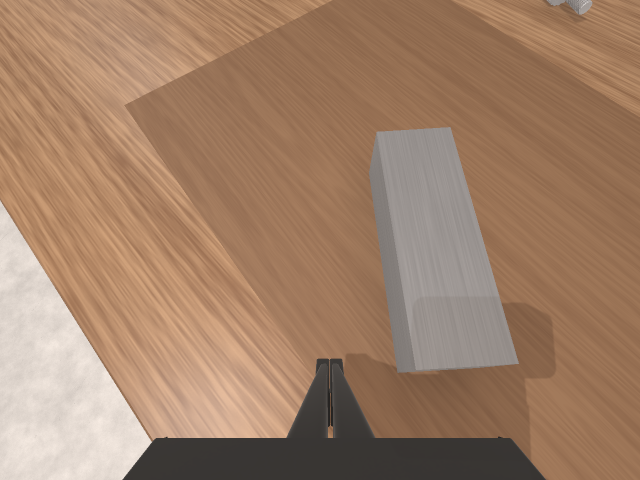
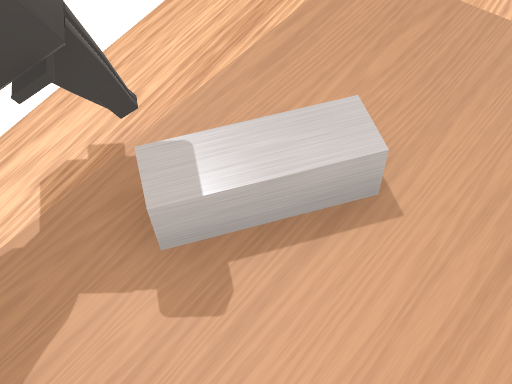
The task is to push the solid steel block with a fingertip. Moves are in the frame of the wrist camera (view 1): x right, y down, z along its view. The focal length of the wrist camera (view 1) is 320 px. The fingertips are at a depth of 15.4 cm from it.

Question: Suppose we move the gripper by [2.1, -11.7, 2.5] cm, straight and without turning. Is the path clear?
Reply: Yes.

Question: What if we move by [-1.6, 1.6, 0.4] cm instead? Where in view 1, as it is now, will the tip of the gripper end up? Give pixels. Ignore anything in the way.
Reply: [298, 401]

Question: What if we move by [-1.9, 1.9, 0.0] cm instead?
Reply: [290, 411]

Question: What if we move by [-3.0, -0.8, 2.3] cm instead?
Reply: [275, 341]

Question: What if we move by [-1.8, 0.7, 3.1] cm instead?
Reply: [296, 363]

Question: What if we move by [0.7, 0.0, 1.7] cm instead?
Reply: [342, 359]

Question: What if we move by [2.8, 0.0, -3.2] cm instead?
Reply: [405, 407]

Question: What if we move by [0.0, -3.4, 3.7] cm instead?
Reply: [327, 290]
